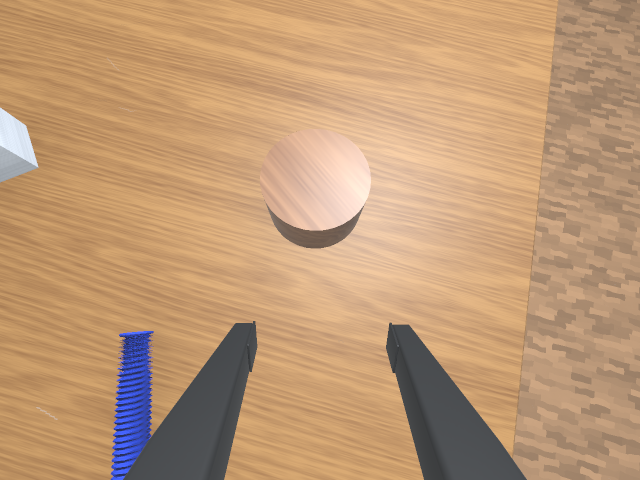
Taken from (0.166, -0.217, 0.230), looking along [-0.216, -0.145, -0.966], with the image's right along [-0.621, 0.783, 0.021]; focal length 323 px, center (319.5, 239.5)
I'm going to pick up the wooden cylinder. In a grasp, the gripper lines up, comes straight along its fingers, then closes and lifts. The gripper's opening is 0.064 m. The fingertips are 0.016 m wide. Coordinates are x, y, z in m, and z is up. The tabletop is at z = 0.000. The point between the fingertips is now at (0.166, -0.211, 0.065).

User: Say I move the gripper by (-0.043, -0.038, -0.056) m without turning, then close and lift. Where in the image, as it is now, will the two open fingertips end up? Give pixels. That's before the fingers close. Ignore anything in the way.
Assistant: (270, 247) and (361, 248)

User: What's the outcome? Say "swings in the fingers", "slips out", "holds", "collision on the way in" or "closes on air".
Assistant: slips out

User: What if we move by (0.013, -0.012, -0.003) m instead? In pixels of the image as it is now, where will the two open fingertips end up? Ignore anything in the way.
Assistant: (221, 340) and (351, 341)

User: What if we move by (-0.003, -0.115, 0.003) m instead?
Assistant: (97, 189) and (218, 191)
